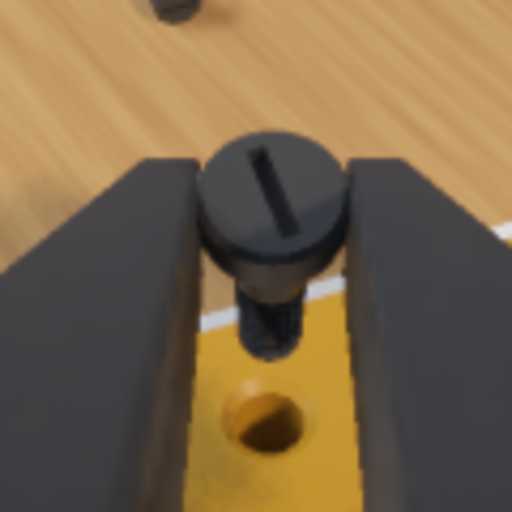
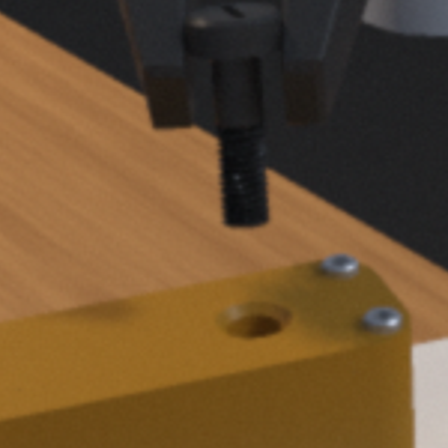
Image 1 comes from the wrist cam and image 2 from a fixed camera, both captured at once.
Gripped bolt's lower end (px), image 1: x=269, y=333

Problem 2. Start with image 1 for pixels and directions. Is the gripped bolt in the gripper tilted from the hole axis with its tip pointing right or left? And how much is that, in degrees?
0 degrees
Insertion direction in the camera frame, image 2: [0.08, 0.88, 0.47]
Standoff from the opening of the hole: 18.3 mm

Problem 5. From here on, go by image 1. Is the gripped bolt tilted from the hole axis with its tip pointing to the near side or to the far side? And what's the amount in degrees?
Far side, 10 degrees
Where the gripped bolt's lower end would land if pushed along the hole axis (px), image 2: x=253, y=323
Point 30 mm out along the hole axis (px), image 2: x=241, y=152
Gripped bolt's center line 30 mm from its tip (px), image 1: x=272, y=211
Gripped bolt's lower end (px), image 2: x=246, y=222
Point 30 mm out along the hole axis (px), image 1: x=270, y=283

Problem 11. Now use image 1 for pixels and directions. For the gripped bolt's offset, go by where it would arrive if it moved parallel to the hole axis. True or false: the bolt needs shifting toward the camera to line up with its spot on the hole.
True
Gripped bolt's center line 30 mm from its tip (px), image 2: x=234, y=37
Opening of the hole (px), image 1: x=269, y=417
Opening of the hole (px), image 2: x=253, y=319
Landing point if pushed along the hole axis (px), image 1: x=269, y=409
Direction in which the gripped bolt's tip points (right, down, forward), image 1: [-0.01, 0.62, 0.79]
